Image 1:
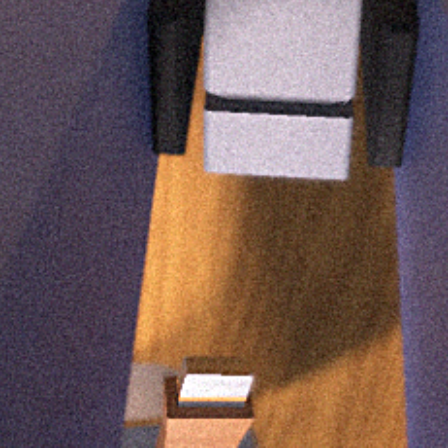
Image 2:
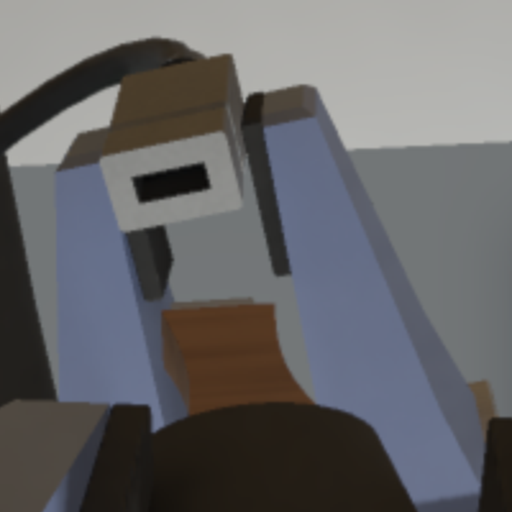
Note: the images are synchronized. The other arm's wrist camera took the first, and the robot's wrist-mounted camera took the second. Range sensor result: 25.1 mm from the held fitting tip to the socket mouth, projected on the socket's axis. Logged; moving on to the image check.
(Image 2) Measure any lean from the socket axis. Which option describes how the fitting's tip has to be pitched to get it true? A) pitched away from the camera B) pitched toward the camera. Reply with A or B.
B

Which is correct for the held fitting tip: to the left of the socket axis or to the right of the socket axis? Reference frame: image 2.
right

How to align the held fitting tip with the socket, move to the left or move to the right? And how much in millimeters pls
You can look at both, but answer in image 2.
left, 4.9 mm

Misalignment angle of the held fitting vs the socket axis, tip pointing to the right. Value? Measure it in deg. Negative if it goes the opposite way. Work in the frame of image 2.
-8

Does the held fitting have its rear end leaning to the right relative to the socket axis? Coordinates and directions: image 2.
yes

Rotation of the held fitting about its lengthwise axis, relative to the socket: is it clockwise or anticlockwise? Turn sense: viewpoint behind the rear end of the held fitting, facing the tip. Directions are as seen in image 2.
clockwise

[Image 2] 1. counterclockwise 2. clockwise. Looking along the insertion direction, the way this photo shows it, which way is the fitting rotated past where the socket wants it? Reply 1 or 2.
2
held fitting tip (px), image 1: (218, 365)
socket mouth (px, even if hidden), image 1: (276, 148)
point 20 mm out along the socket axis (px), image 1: (269, 319)
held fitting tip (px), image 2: (211, 313)
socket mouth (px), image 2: (171, 183)
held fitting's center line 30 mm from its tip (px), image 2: (266, 479)
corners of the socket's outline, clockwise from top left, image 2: (131, 177), (204, 161), (211, 189), (138, 204)
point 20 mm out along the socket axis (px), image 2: (155, 280)
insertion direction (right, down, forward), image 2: [0.04, -0.59, 0.81]
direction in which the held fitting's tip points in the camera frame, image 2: [-0.12, -0.46, 0.88]
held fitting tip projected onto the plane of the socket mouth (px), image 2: (223, 185)
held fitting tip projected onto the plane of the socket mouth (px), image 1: (221, 154)

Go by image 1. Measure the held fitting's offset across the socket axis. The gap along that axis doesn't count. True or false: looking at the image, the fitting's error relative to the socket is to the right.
False
